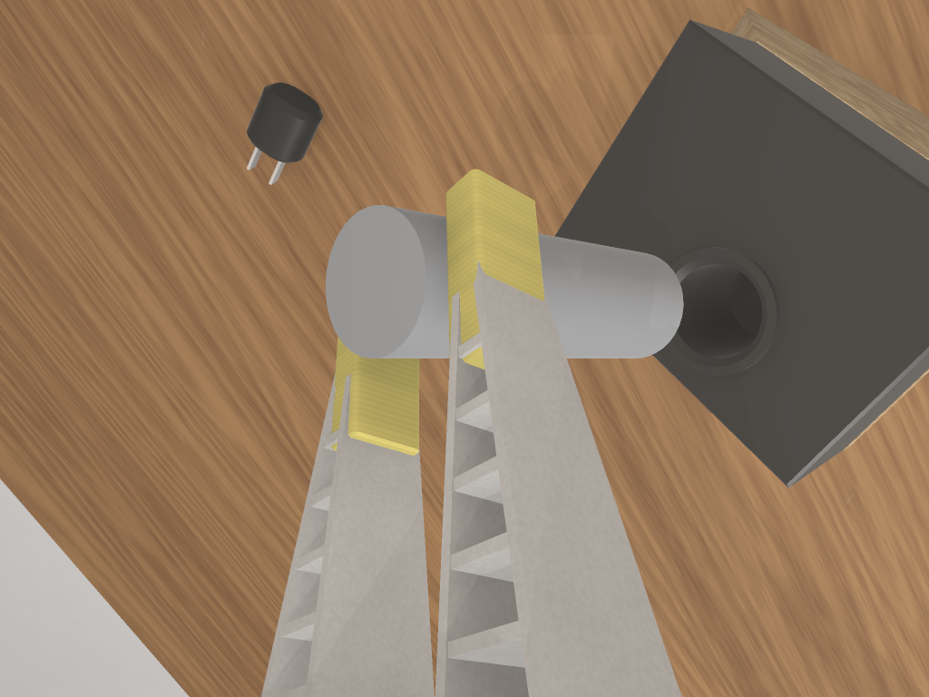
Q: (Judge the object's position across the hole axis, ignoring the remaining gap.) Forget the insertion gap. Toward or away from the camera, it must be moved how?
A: Toward the camera
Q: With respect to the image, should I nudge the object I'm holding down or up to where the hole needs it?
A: down
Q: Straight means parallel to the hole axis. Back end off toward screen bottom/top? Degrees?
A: Toward screen top, 8.3°
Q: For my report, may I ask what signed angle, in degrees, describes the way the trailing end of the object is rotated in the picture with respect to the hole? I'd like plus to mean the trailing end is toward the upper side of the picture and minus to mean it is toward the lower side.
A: +8.3°
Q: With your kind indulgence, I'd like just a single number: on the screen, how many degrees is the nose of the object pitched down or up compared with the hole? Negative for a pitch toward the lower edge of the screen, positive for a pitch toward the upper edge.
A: -8.3°
